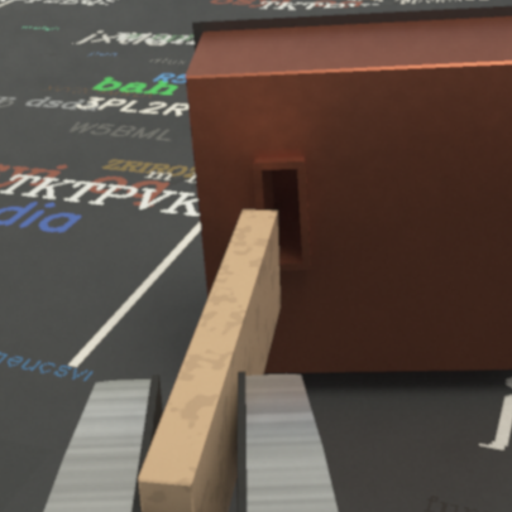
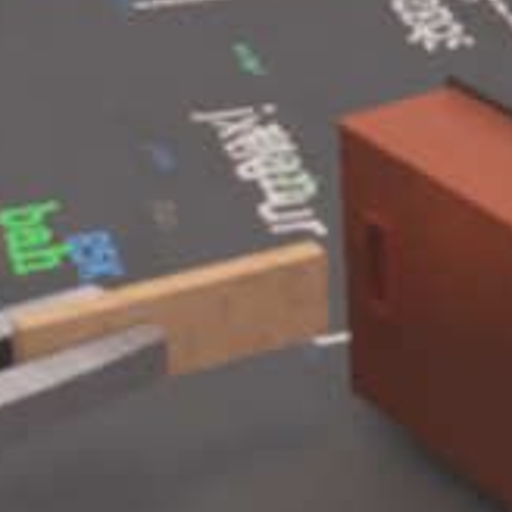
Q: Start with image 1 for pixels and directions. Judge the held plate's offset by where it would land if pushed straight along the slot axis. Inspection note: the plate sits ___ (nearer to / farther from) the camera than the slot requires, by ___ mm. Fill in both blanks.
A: Farther from, 3 mm

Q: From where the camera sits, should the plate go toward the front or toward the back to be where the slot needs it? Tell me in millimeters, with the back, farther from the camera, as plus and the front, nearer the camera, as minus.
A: -3 mm

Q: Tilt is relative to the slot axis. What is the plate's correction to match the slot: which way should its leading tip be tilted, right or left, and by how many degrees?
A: Left, 5.7 degrees

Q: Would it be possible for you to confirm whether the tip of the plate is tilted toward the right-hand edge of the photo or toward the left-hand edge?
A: It is tilted toward the right-hand edge.

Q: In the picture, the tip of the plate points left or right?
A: right

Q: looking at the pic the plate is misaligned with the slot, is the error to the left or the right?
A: to the left

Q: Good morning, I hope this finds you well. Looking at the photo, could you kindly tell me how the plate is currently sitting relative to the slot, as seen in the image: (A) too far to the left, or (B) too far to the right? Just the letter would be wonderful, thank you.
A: A

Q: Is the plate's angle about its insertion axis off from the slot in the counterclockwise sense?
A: No.

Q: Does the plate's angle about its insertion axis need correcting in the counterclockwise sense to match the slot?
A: Yes.

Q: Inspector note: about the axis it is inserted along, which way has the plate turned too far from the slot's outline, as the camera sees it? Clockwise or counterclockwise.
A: clockwise
